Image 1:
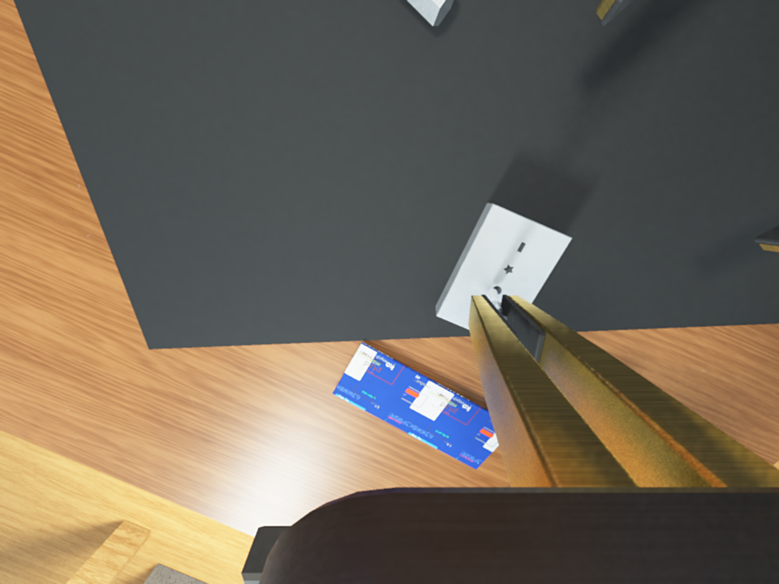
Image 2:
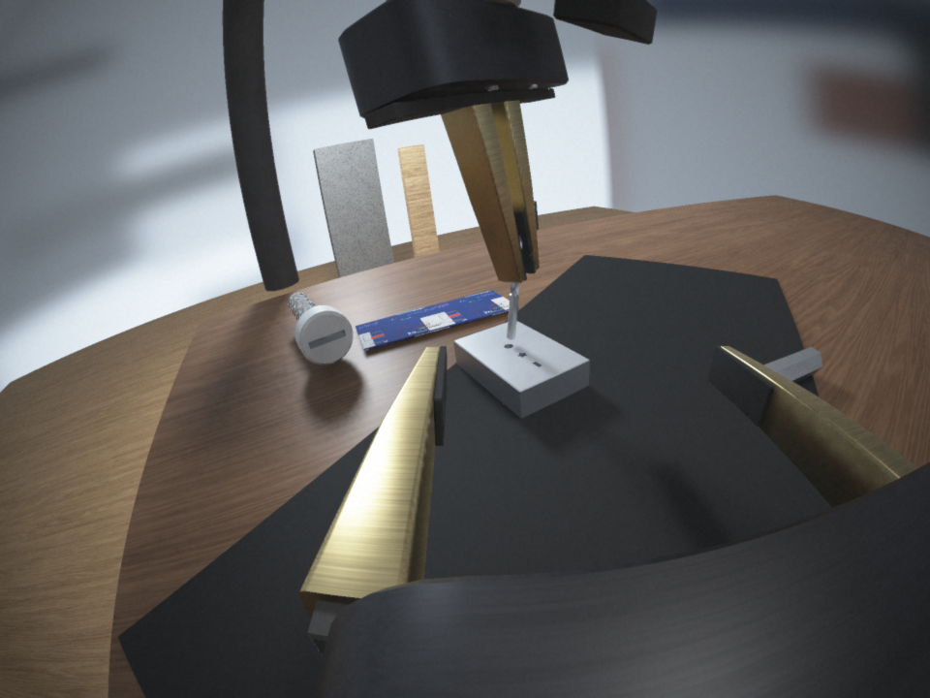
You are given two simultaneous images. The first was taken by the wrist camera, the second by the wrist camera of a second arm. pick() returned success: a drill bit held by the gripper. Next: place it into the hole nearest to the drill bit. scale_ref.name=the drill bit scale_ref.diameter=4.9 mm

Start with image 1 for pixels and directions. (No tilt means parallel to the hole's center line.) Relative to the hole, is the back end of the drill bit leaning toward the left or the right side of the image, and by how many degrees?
Toward the left side, 8 degrees
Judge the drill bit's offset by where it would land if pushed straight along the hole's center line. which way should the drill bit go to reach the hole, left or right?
right
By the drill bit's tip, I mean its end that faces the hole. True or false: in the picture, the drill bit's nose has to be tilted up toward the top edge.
True
